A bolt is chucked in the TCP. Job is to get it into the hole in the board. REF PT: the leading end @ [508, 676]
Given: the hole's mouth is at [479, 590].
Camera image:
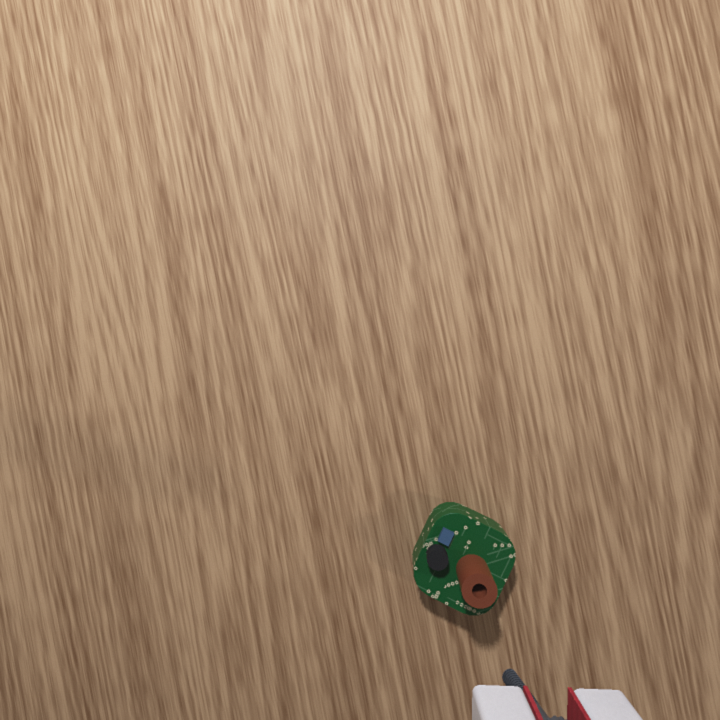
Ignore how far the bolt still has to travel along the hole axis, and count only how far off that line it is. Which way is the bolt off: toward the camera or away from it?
Away from the camera, 1.2 mm.

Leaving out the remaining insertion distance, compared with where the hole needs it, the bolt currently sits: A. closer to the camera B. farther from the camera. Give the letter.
B
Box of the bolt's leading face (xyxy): [501, 667, 516, 684]
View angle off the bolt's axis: 45 deg
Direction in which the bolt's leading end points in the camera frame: [-0.17, 0.03, 0.99]
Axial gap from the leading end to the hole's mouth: 34.5 mm
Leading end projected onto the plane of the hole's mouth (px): [479, 594]
